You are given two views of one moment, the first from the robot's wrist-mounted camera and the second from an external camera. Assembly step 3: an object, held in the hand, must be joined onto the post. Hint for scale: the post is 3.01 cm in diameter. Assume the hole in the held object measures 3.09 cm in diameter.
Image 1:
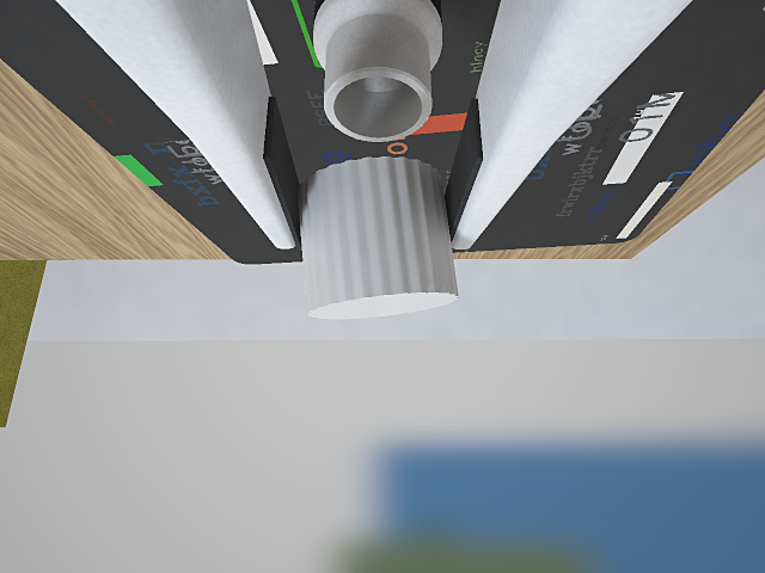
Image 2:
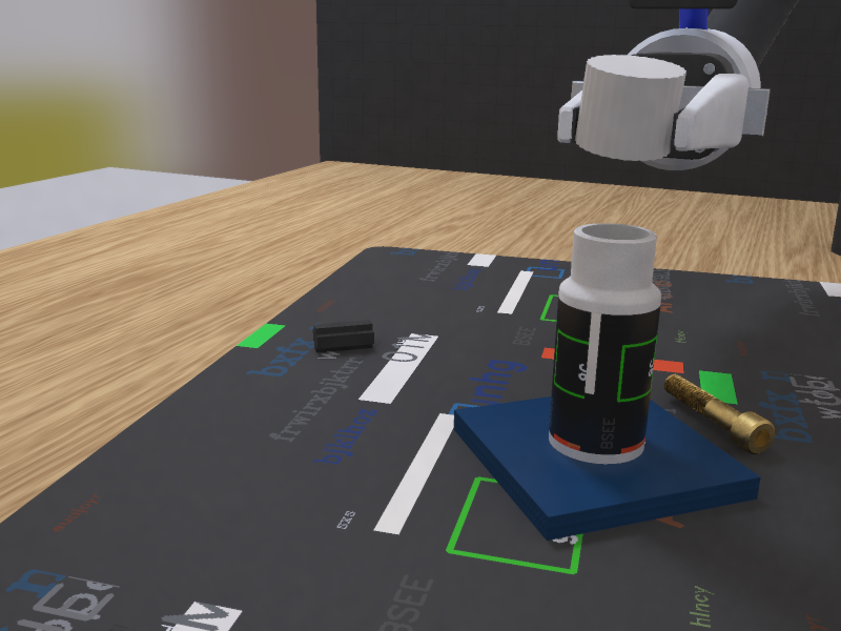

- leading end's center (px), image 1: (369, 189)
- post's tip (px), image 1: (378, 109)
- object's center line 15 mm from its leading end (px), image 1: (376, 249)
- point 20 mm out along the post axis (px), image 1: (378, 171)
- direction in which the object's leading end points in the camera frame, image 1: [-0.11, -0.98, 0.18]
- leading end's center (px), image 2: (622, 145)
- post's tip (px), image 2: (615, 231)
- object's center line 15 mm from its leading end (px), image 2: (629, 104)
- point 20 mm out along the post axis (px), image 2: (620, 178)
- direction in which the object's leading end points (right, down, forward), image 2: [-0.05, 0.87, 0.49]
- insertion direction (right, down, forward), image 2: [-0.01, 0.95, 0.33]
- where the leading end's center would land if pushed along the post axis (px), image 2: (614, 226)
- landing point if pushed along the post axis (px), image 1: (370, 87)
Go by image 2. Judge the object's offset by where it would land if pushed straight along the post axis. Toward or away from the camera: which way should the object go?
Toward the camera
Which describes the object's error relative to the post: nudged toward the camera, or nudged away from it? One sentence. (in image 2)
It's nudged away from the camera.
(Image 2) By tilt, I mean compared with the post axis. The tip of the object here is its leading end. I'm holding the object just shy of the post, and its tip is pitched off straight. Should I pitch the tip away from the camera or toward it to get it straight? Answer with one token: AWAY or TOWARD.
TOWARD
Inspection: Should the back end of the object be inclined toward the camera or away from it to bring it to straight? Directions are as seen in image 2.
The back end should be inclined 9.7° away from the camera.
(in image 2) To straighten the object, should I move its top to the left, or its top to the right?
Top to the left
